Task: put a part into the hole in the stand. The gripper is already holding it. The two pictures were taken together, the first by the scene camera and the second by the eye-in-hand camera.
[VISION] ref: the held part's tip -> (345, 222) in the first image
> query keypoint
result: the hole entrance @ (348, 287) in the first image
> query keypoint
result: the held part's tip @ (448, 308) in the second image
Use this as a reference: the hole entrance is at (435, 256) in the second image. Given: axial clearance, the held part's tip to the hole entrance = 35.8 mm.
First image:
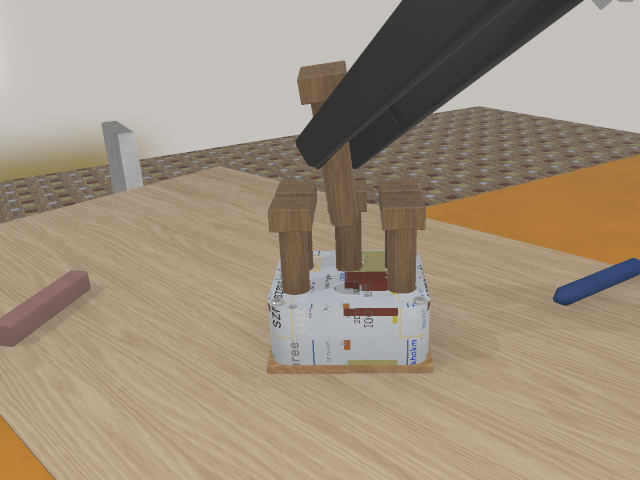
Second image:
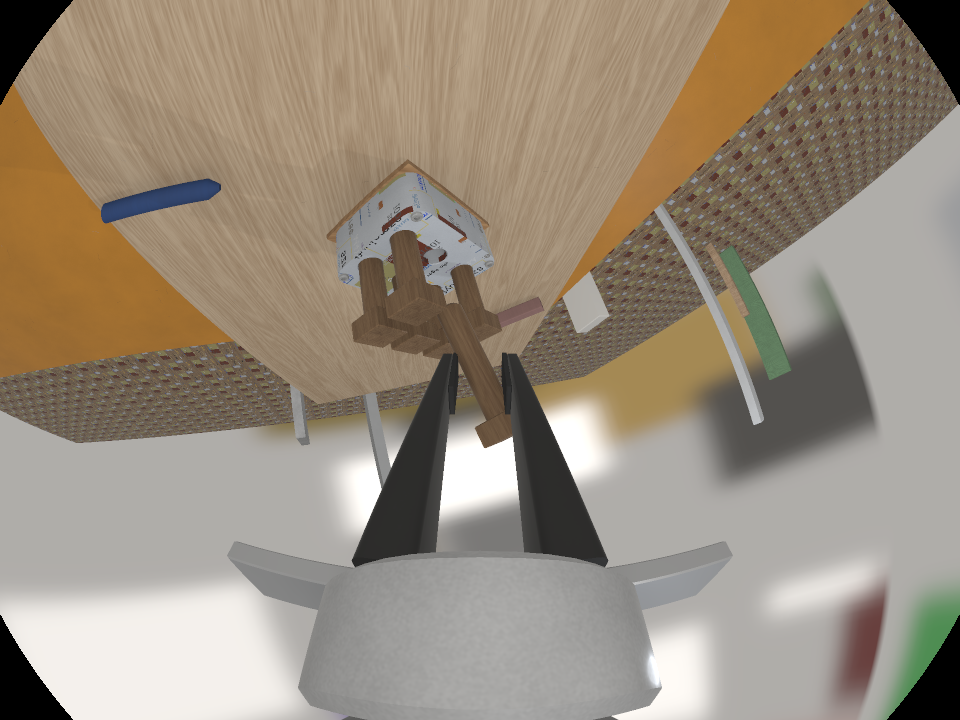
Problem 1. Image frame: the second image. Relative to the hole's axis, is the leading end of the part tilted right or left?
Left
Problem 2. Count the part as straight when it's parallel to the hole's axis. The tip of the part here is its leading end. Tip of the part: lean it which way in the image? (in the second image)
Right
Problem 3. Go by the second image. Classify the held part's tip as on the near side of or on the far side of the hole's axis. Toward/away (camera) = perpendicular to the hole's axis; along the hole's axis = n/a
Far side
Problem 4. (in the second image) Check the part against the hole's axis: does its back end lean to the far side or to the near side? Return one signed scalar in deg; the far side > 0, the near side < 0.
1
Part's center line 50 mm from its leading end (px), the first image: (330, 127)
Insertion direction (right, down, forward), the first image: [0.04, 0.93, 0.37]
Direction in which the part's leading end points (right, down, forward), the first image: [0.15, 0.86, 0.49]
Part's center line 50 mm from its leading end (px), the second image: (487, 389)
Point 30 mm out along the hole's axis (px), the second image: (445, 298)
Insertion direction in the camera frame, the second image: [-0.26, -0.92, 0.30]
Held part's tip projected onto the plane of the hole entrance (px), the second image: (435, 257)
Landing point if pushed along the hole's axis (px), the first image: (346, 286)
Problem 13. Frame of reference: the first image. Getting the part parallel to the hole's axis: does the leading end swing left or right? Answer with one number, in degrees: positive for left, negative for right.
6
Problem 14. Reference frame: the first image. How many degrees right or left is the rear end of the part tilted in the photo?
6° left.
